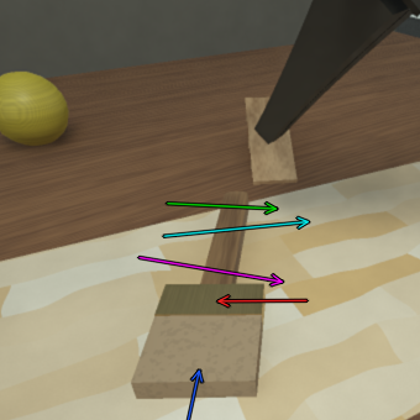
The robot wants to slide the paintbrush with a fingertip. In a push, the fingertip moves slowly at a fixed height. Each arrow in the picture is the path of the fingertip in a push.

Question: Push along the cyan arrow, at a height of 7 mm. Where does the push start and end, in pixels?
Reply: From [164, 236] to [308, 221]

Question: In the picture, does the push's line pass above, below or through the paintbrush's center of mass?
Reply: Above it

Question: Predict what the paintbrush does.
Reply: It slides, and turns clockwise by about 35° (seen from above).
